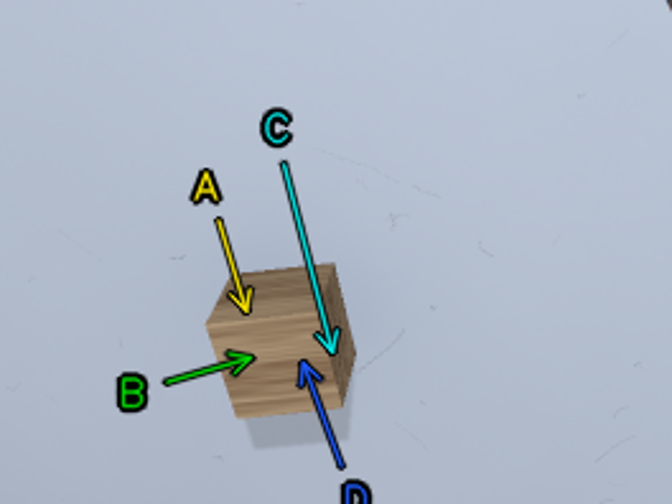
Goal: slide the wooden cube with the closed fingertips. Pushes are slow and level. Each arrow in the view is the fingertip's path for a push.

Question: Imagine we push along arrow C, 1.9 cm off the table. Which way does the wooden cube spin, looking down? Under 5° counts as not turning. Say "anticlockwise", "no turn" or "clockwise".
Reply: clockwise
